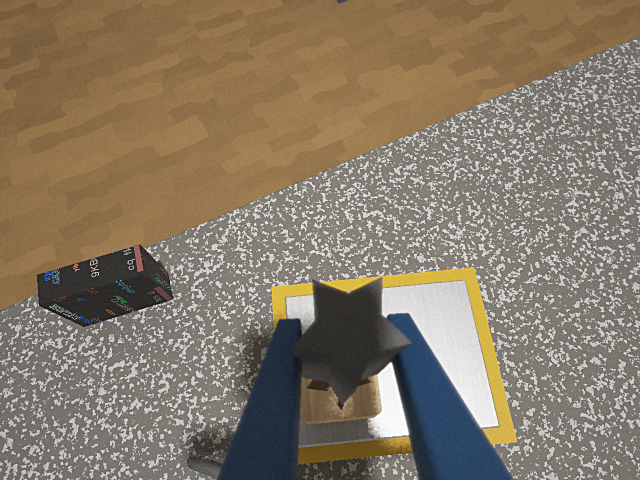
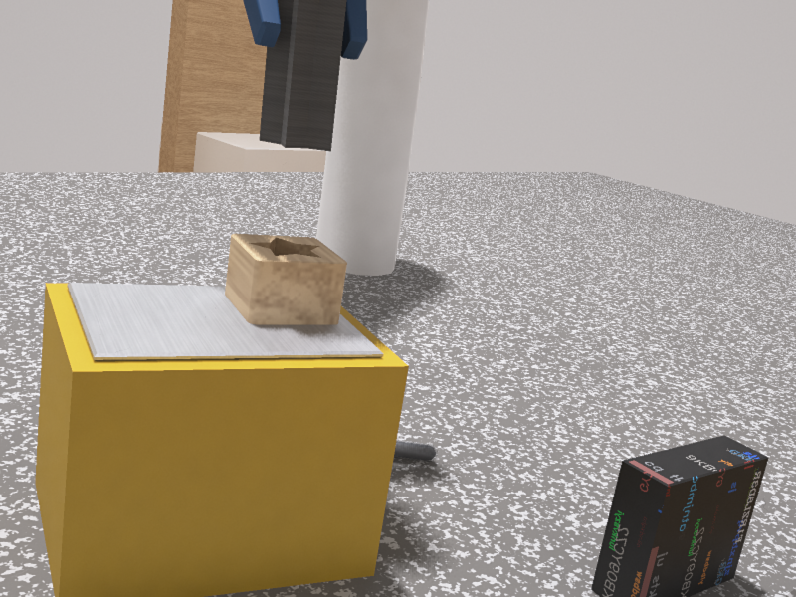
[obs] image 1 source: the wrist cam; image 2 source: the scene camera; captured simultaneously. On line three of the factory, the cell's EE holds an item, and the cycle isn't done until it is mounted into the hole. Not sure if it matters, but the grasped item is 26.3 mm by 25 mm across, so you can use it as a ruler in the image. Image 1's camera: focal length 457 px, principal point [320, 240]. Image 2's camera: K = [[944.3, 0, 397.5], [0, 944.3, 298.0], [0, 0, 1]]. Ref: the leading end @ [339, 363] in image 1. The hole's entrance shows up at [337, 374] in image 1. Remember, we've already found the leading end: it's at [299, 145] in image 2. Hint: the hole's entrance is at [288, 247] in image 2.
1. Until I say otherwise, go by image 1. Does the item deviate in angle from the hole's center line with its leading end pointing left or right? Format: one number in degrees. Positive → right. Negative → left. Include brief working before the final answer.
Leading end at [339, 363]
50 mm back along its center line: [347, 337]
If it were straight, that would be at [342, 330]
The difference has a component of 4.5 px right
At about 4.0 px/mm, that's 4.5 / 4.0 = 1.1 mm
Its tail end leans asin(1.1 / 50) = 1° that way, so its leading end points left
=> -1
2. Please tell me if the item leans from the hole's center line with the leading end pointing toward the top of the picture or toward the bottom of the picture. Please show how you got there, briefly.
Leading end at [339, 363]
50 mm back along its center line: [347, 337]
If it were straight, that would be at [342, 330]
The difference has a component of 6.6 px toward the bottom of the picture
At about 3.99 px/mm, that's 6.6 / 3.99 = 1.7 mm
Its tail end leans asin(1.7 / 50) = 2° that way, so its leading end points toward the top of the picture
=> Up
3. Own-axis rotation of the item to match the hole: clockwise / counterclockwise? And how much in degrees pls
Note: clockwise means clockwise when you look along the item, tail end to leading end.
3° counterclockwise
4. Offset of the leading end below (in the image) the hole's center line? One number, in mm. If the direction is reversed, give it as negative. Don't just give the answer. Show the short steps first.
Leading end at [339, 363], hole at [337, 374]
Gap along the axis ≈ 36.4 mm
Pushed straight in, it lands at [338, 377]
Its miss has a component of 3.2 px toward the bottom of the picture
Scale that way ≈ 2.44 px/mm
Offset = 3.2 / 2.44 = 1.3 mm
=> +1.3
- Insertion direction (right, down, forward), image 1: [0.02, 0.41, 0.91]
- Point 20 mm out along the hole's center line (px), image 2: [295, 192]
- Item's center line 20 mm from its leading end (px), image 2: [304, 87]
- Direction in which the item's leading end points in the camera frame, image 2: [-0.12, 0.96, 0.25]
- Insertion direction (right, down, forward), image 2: [-0.15, 0.95, 0.28]
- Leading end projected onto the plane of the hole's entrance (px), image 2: [286, 246]
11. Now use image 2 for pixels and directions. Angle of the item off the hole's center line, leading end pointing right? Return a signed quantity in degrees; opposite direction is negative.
+2
